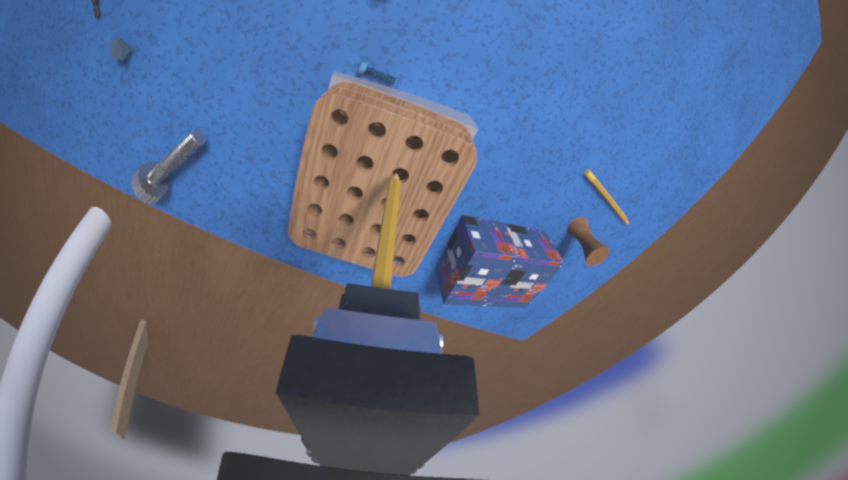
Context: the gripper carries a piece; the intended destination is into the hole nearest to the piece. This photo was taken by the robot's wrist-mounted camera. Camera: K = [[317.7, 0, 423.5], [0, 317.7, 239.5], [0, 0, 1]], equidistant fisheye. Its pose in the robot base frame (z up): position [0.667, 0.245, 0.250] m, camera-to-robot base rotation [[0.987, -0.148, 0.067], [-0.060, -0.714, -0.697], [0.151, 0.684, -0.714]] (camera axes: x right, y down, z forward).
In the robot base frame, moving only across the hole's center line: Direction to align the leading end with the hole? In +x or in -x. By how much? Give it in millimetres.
+x, 1.5 mm
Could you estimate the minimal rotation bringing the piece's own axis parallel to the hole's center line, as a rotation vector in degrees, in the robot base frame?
[6, -2, 1]
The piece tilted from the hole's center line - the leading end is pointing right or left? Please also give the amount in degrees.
0°
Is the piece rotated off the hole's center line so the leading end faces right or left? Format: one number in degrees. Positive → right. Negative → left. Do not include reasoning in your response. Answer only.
0
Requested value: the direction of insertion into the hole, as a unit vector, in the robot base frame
[0.15, -0.07, -0.99]
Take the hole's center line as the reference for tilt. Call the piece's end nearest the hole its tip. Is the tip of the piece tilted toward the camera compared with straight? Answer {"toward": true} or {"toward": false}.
{"toward": false}
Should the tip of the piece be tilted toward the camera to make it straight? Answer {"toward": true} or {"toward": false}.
{"toward": true}
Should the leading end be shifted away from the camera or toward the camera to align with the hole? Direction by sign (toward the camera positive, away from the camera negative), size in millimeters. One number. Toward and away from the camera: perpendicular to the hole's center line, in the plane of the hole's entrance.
-5.6
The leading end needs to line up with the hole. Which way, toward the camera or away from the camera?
away
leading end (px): (396, 173)
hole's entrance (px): (400, 175)
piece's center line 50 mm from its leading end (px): (390, 209)
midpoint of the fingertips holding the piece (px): (378, 316)
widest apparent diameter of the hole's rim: 17 px
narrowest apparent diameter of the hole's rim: 15 px
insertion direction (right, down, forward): [0.00, -0.64, 0.77]
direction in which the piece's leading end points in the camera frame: [-0.02, -0.56, 0.83]
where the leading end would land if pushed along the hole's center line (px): (397, 168)
